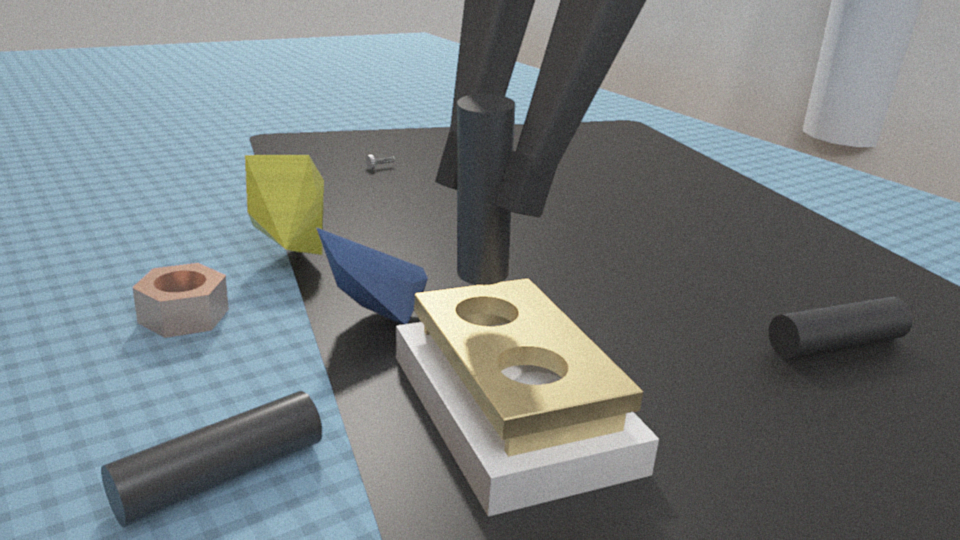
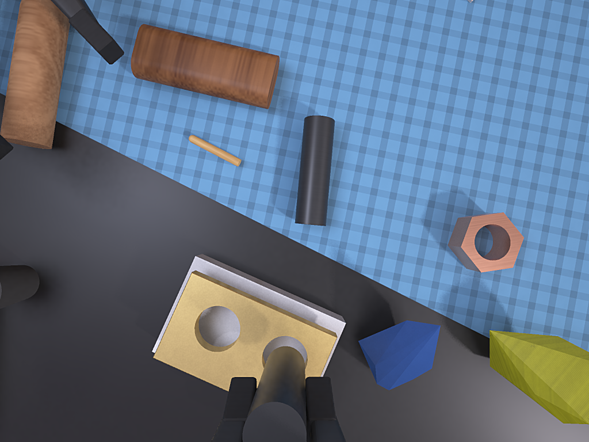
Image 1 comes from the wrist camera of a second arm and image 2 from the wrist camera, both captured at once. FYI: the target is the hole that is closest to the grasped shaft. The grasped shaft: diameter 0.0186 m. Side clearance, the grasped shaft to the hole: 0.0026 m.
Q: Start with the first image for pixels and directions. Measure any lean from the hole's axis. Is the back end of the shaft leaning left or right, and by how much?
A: Left, 2°

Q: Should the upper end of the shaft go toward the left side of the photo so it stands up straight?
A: No

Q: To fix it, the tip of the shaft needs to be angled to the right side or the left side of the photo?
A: It needs to be angled to the left side.

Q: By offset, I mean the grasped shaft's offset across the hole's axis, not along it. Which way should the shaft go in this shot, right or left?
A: It should go right.

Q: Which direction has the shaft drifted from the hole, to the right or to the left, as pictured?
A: It has drifted to the left.

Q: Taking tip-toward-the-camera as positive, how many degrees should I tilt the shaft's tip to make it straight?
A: 5 degrees

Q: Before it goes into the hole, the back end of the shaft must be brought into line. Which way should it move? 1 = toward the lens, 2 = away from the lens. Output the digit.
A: 2

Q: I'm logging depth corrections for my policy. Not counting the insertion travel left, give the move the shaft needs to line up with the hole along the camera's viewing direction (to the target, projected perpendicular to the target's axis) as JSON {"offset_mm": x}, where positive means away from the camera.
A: {"offset_mm": 1.7}
